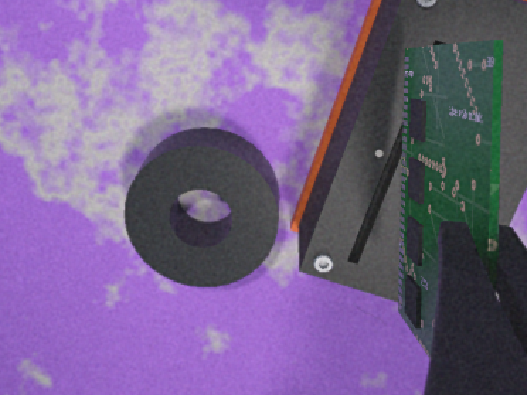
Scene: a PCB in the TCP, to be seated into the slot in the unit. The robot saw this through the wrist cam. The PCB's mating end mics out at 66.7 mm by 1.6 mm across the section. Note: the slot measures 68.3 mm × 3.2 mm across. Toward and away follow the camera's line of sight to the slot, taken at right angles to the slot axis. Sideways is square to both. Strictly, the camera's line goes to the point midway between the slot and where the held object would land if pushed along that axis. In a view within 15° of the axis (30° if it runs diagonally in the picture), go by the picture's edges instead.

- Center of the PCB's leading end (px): (404,179)
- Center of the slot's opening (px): (394,157)
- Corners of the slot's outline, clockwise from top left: (435,39), (446,43), (357,264), (347,261)
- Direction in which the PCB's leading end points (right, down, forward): [-0.02, 0.00, 1.00]
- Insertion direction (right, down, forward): [0.07, -0.25, 0.97]
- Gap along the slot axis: 13.2 mm
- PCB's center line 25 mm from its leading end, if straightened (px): (424,228)
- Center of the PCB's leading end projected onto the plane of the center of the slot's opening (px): (395,159)
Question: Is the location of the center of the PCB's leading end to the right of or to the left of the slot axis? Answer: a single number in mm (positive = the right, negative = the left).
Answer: 0.2
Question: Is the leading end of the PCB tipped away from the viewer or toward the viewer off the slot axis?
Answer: Away
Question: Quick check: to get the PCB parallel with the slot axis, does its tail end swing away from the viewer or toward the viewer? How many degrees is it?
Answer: 11° away
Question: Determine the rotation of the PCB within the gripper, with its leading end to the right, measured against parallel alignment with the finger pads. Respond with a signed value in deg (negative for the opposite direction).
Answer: -7
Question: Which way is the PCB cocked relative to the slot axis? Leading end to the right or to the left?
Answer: Left
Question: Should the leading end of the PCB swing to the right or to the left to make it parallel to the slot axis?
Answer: Right
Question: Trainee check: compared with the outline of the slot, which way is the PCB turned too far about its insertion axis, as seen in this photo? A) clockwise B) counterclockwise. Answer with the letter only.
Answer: B
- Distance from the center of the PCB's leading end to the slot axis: 0.6 mm
